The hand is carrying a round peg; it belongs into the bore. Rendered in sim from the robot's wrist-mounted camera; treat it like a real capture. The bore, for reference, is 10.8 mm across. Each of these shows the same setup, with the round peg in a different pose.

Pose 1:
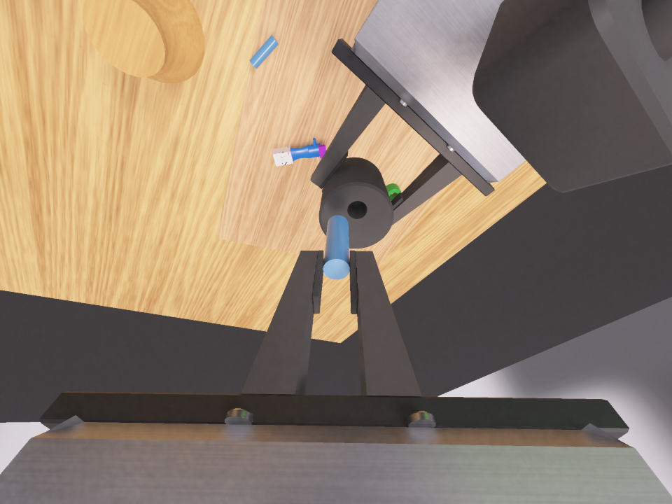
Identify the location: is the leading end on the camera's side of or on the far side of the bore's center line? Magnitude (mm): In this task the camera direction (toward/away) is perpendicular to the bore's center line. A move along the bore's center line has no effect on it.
1 mm to the far side
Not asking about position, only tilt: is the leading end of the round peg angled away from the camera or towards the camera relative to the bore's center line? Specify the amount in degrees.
0 degrees
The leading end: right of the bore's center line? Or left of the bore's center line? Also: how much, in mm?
10 mm left
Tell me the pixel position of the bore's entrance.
[357, 210]
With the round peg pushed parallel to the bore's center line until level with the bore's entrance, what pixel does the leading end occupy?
[338, 212]
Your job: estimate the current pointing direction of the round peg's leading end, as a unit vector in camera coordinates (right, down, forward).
[0.02, -0.57, 0.82]

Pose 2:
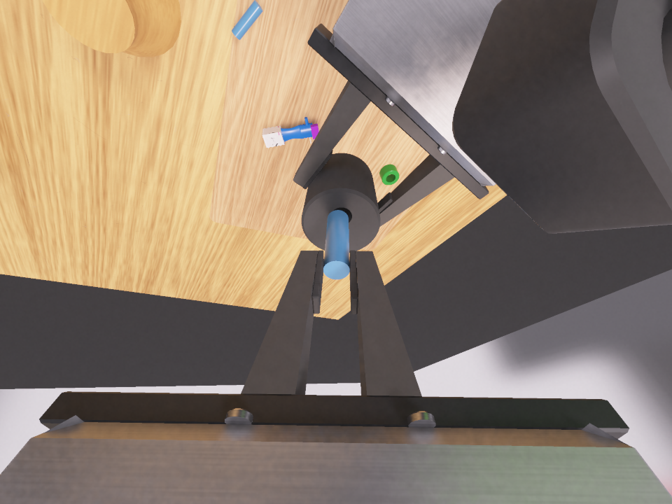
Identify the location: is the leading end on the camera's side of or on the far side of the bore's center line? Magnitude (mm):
1 mm to the camera's side
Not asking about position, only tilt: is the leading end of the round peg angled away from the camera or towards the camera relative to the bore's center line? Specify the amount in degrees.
0 degrees
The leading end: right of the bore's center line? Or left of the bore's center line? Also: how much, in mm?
2 mm left
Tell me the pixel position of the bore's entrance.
[341, 216]
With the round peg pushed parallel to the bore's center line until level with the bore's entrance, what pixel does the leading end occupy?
[338, 214]
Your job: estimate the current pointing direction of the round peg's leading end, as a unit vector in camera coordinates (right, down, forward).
[0.02, -0.65, 0.76]

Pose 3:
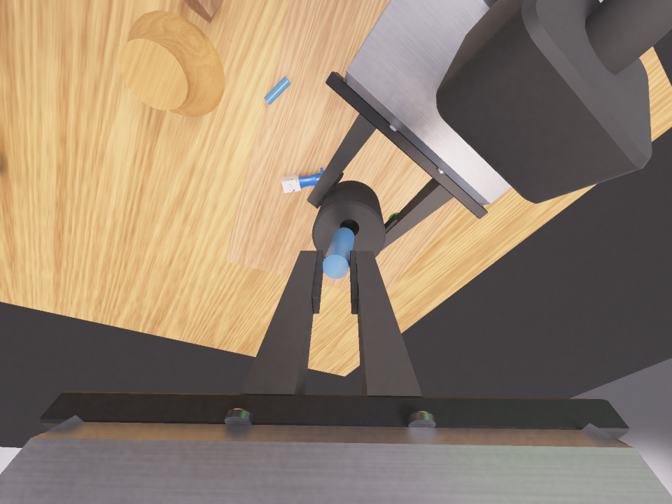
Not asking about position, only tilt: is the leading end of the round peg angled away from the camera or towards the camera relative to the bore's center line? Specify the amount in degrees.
6 degrees away
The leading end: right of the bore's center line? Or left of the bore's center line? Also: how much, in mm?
2 mm left
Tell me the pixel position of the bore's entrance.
[349, 228]
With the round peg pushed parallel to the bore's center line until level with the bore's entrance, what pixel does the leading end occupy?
[345, 228]
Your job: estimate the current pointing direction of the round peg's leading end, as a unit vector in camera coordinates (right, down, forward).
[0.12, -0.37, 0.92]
